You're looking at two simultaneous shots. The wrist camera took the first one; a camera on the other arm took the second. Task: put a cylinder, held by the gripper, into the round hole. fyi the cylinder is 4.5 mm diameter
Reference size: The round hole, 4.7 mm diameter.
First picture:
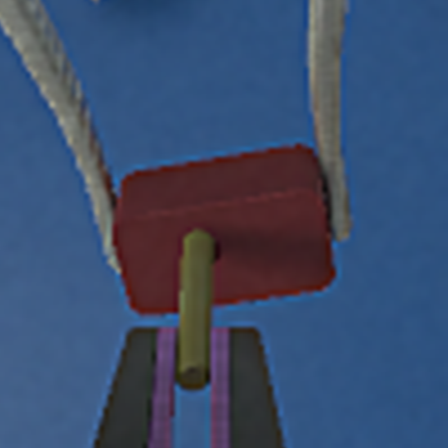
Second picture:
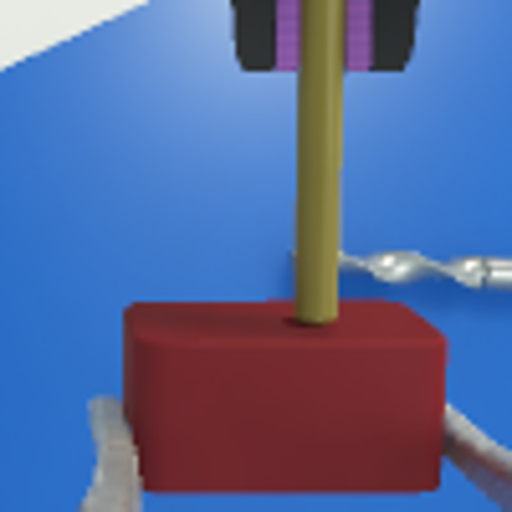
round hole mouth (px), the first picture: (206, 251)
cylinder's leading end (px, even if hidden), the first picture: (198, 242)
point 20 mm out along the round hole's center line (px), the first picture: (202, 325)
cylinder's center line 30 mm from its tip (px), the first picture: (193, 353)
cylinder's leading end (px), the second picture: (315, 320)
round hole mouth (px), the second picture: (303, 322)
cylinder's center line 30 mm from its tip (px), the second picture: (322, 31)
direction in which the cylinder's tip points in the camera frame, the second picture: [0.02, 0.98, 0.18]
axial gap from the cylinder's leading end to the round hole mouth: 1 mm
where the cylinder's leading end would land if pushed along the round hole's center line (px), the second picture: (315, 328)
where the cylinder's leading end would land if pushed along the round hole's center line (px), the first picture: (198, 239)
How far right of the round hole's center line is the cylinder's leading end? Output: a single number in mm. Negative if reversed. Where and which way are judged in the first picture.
-1
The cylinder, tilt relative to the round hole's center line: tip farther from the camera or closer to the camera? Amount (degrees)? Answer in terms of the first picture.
farther, 1 degree
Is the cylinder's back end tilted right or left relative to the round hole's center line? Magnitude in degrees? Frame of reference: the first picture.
0 degrees
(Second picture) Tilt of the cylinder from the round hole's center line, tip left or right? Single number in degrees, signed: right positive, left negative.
0
